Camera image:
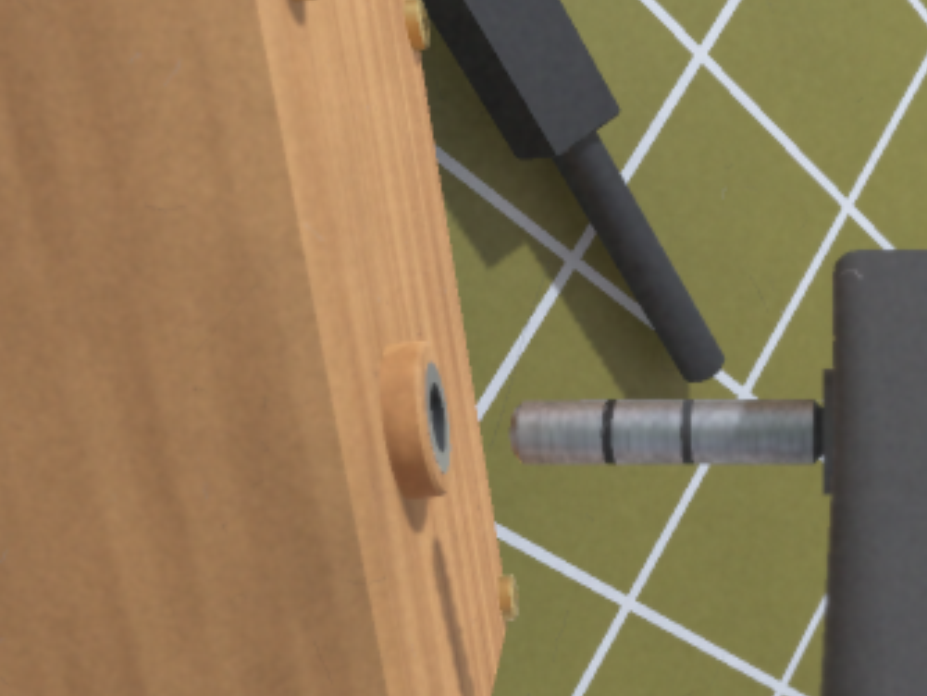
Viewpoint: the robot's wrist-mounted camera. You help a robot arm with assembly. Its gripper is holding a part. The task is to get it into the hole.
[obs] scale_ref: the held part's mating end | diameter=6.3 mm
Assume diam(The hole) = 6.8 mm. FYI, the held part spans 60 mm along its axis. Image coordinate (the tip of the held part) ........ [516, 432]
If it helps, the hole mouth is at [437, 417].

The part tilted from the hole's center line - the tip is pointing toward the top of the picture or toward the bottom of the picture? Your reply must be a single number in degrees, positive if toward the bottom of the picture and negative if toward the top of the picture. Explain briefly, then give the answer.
Tip at [516, 432]
30 mm back along its center line: [823, 431]
If it were straight, that would be at [817, 395]
The difference has a component of 35.7 px toward the bottom of the picture
At about 10.06 px/mm, that's 35.7 / 10.06 = 3.5 mm
Its rear end leans asin(3.5 / 30) = 7° that way, so its tip points toward the top of the picture
So: -7

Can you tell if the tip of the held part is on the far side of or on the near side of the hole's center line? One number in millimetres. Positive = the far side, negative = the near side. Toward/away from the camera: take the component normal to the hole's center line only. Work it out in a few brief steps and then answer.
Tip at [516, 432], hole at [437, 417]
Gap along the axis ≈ 6.8 mm
Pushed straight in, it lands at [443, 441]
Its miss has a component of 3.1 px to the far side
Scale that way ≈ 1.91 px/mm
Offset = 3.1 / 1.91 = 1.6 mm
So: 1.6

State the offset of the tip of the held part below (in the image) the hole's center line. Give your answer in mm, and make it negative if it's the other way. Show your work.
Tip at [516, 432], hole at [437, 417]
Gap along the axis ≈ 6.8 mm
Pushed straight in, it lands at [443, 441]
Its miss has a component of 24.3 px toward the bottom of the picture
Scale that way ≈ 10.4 px/mm
Offset = 24.3 / 10.4 = 2.3 mm
So: 2.3

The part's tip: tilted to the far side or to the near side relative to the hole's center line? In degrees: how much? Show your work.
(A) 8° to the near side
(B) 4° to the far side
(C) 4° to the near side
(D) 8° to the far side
If it were straight, the part would be seen about 83° from end-on
It's seen about 75° from end-on
Its rear end leans 83 - 75 = 8° to the near side, so its tip points to the far side
So: D
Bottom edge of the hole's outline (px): [442, 452]
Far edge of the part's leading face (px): [522, 432]
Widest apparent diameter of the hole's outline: 71 px
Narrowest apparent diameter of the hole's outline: 13 px
